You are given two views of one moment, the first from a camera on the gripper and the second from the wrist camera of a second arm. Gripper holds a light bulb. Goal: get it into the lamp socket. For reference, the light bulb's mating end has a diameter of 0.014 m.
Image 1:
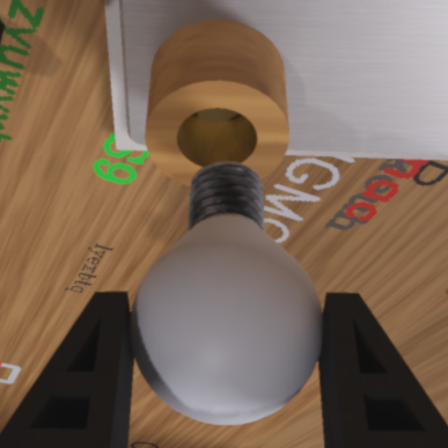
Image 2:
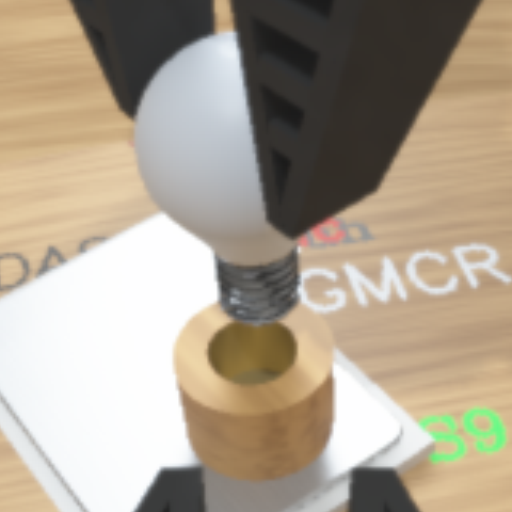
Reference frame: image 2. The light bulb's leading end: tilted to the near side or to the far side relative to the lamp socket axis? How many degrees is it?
0.0 deg
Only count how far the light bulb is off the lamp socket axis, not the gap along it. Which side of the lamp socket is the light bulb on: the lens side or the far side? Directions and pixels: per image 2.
the far side
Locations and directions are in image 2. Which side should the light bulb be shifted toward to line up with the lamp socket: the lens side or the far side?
the lens side
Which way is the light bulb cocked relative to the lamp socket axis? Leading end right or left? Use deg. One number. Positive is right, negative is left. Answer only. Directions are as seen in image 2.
0.0
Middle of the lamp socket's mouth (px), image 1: (217, 139)
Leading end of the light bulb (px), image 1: (226, 186)
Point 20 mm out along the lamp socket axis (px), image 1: (216, 216)
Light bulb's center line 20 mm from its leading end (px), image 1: (226, 268)
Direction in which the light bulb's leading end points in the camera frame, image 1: [0.01, -0.78, 0.62]
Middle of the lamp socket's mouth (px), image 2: (252, 350)
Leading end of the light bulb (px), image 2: (259, 297)
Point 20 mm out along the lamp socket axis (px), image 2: (243, 263)
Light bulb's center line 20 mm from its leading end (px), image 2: (250, 204)
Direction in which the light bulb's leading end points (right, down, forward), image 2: [0.07, 0.59, 0.80]
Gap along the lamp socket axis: 8.8 mm
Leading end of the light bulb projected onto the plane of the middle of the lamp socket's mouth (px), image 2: (262, 333)
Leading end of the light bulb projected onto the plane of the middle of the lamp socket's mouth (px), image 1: (226, 154)
